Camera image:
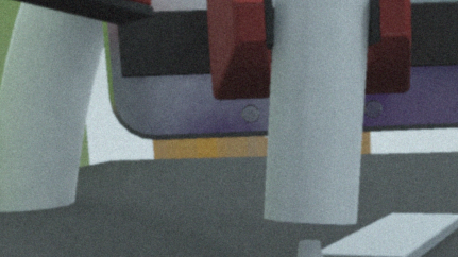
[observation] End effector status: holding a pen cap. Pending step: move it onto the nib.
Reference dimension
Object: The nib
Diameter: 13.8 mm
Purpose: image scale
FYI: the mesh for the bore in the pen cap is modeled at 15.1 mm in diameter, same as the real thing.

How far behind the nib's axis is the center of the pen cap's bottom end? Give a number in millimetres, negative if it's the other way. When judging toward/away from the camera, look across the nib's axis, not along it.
0
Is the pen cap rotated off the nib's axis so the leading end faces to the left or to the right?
Left
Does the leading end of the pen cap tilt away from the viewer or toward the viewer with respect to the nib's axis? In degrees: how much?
5° toward
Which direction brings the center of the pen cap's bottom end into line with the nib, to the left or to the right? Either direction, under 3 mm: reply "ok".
ok
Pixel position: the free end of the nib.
(309, 241)
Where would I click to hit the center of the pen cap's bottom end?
(310, 222)
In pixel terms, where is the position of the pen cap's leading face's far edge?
(309, 219)
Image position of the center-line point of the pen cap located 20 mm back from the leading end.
(316, 118)
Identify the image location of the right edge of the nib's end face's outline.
(319, 241)
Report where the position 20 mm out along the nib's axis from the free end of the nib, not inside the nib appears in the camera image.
(305, 138)
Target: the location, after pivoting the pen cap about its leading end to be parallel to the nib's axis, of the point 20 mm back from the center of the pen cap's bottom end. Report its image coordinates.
(305, 118)
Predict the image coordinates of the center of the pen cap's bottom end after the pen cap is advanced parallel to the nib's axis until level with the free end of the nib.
(311, 241)
